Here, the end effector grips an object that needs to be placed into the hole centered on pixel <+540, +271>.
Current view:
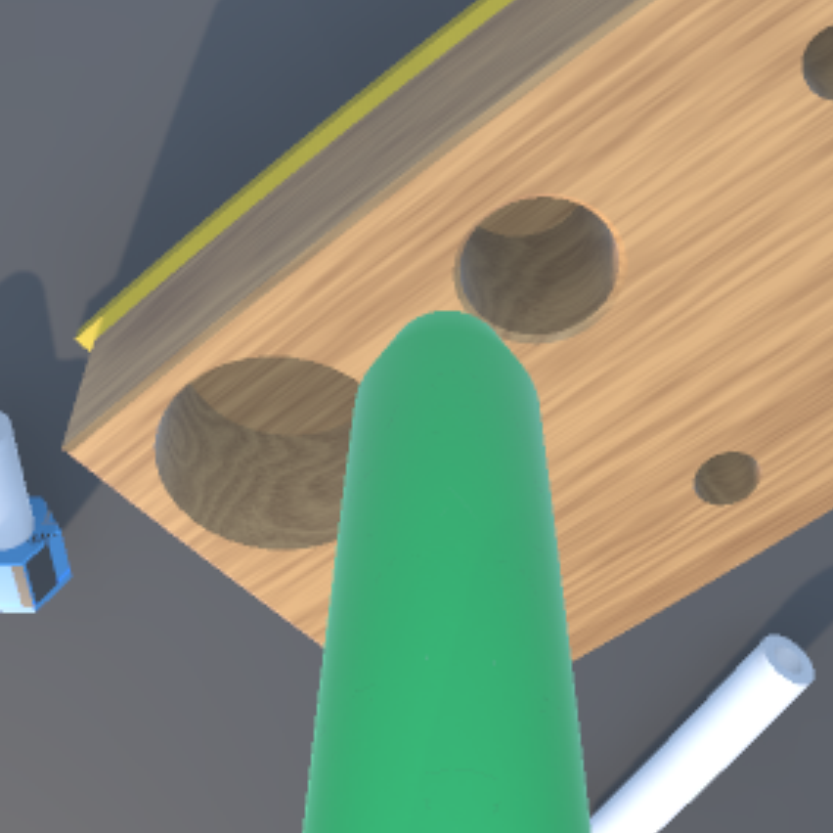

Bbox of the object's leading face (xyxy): [387, 310, 506, 415]
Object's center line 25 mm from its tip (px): (446, 463)
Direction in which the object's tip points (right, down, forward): [0.00, -0.51, 0.86]
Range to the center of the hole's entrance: 21.5 cm
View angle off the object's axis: 27.2°
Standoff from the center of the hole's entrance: 45.4 mm
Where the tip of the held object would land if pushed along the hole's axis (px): (433, 204)

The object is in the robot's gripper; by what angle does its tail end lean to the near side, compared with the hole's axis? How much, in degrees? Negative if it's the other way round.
7.9

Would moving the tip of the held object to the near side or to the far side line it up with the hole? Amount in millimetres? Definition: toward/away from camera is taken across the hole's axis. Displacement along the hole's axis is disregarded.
15.7 mm to the far side

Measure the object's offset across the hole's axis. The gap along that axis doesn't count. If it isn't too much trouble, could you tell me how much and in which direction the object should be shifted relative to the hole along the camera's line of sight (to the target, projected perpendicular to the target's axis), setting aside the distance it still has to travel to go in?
15.7 mm away from the camera

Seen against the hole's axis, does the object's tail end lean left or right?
Left

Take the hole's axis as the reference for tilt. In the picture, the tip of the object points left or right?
right

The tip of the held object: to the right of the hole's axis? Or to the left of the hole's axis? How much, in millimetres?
15.8 mm left

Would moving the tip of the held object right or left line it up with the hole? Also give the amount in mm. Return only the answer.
15.8 mm right
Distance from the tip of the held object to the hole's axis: 22.3 mm
